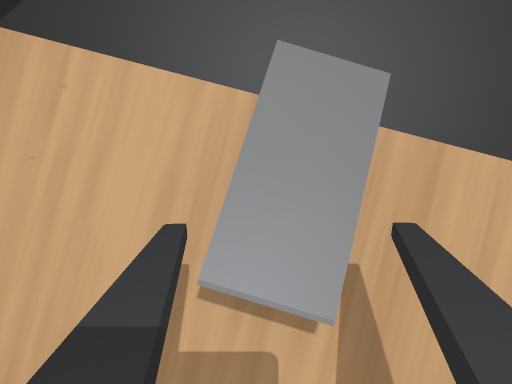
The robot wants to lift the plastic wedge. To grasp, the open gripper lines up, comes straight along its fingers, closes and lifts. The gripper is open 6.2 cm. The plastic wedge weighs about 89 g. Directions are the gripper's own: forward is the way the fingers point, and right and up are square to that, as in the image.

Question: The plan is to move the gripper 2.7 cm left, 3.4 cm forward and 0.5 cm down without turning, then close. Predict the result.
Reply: The fingers miss it, and close on air.

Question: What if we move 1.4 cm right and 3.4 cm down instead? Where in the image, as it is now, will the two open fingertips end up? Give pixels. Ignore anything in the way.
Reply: (235, 316) and (420, 315)

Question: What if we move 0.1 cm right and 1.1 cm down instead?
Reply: (191, 258) and (389, 257)

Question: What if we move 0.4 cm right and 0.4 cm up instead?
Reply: (199, 218) and (407, 217)

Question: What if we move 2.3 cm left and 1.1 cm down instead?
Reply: (115, 259) and (313, 258)
